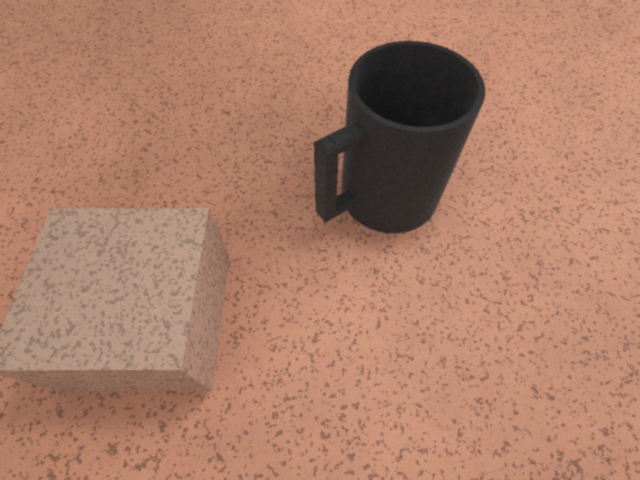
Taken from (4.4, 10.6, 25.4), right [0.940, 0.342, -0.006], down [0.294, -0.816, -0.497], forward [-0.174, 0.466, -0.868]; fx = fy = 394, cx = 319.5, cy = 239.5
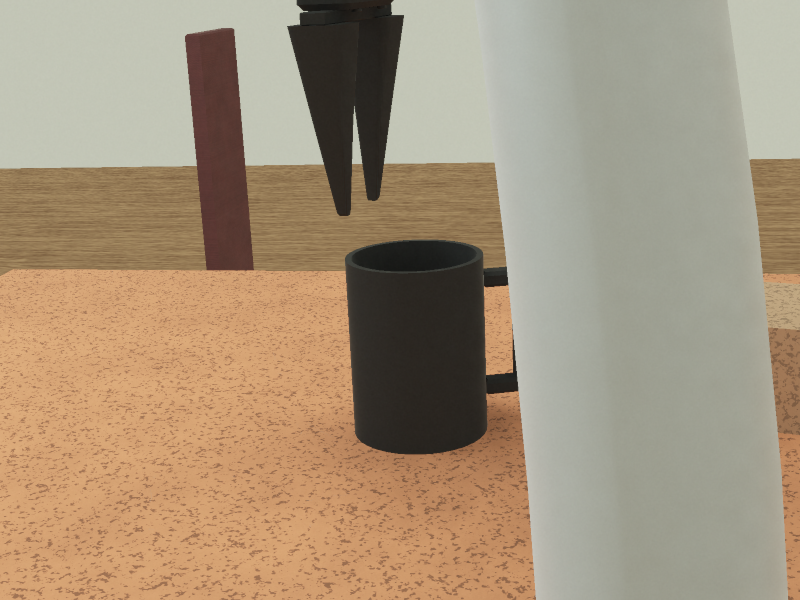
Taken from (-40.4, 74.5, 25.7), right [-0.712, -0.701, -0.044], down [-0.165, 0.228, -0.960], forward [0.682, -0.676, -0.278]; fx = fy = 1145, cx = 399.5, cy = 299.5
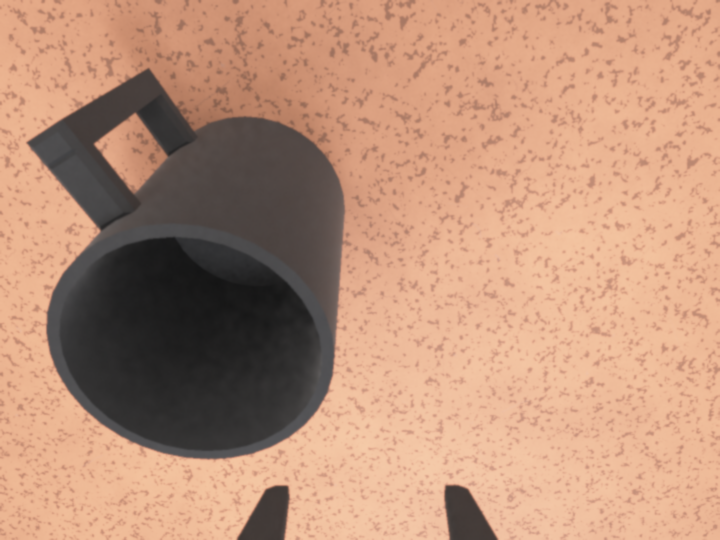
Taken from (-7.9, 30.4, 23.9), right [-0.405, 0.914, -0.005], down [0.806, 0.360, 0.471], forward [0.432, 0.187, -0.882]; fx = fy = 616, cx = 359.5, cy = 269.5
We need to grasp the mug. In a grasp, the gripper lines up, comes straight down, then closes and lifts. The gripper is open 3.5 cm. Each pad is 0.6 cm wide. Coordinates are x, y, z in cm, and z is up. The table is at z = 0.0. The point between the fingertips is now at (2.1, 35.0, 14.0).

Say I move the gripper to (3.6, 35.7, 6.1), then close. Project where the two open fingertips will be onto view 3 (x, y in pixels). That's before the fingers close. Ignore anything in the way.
(317, 348) and (417, 347)

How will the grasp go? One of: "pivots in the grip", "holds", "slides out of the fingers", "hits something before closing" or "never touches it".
hits something before closing
